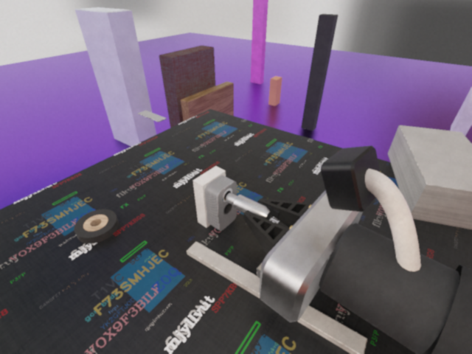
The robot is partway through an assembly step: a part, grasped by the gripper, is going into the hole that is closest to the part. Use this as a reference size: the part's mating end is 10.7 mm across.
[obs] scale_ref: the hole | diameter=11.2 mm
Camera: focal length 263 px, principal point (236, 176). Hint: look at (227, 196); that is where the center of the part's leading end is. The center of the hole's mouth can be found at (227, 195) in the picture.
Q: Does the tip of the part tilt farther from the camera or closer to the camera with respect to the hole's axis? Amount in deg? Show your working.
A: If it were straight, the part would be seen about 59° from end-on
It's seen about 60° from end-on
Its rear end leans 60 - 59 = 1° farther from the camera, so its tip points closer to the camera
Answer: Closer, 1 deg
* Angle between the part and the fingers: 3 deg
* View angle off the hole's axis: 59 deg
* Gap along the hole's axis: 1.0 mm
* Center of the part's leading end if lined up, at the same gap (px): (228, 195)
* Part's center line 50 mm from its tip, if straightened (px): (265, 217)
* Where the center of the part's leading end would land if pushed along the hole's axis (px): (227, 196)
